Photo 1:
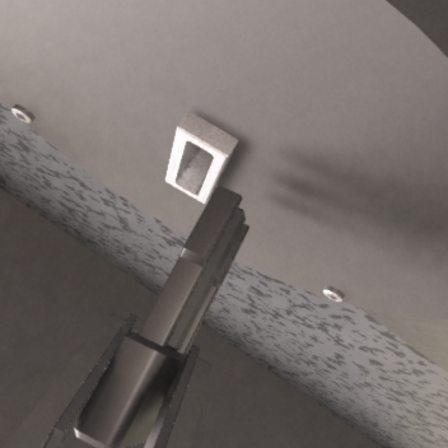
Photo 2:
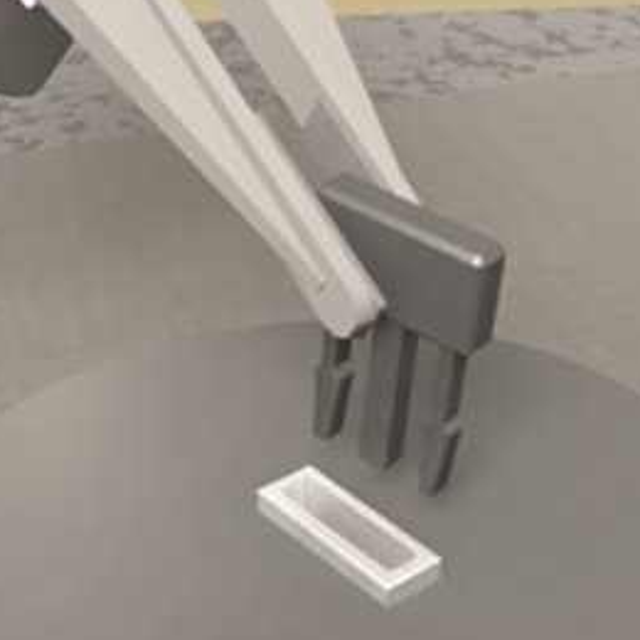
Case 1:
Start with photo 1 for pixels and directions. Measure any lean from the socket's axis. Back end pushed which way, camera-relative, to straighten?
Toward the camera.

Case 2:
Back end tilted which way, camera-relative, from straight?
Away from the camera.

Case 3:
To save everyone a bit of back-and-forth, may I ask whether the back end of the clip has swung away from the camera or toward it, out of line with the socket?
Away

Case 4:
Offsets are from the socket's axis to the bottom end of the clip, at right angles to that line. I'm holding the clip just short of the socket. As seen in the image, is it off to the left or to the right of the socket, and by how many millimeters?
To the right, 11.1 mm

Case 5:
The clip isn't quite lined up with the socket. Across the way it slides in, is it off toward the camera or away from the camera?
toward

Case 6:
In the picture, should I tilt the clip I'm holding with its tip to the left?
No
